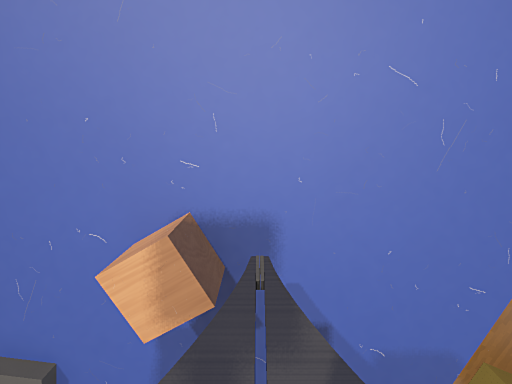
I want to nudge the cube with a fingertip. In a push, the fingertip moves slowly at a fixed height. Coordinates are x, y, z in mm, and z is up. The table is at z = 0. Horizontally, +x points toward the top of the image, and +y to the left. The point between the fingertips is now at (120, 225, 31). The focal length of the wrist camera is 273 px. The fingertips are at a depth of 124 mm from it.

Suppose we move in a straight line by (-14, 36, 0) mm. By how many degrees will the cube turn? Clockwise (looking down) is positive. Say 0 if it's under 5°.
22

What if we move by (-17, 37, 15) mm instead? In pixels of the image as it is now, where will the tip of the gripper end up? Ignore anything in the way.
(170, 314)

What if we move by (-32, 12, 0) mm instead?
(234, 322)

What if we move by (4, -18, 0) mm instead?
(298, 252)
